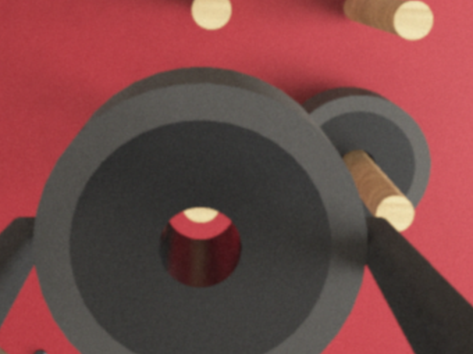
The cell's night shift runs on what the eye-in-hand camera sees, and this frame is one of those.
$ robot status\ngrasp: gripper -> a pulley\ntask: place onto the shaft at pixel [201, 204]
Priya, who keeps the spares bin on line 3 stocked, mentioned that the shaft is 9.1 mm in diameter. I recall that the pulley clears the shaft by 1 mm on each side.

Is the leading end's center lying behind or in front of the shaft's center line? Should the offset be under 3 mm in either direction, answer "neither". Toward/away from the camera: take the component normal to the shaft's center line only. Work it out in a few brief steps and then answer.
Leading end at (200, 205), shaft at (201, 204)
Gap along the axis ≈ 59.4 mm
Pushed straight on, it lands at (200, 124)
Its miss has a component of 80.3 px toward the viewer
Scale that way ≈ 4.02 px/mm
Offset = 80.3 / 4.02 = 20.0 mm
Answer: in front

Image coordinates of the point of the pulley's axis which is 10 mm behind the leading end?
(200, 228)

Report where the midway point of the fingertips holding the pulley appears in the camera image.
(200, 228)

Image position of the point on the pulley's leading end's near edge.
(200, 65)

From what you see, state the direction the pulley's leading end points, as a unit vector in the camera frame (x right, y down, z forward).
[0.00, -0.14, 0.99]

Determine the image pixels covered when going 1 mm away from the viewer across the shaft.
4.0

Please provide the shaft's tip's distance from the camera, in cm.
17.6 cm

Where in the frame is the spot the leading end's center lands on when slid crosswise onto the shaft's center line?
(201, 325)
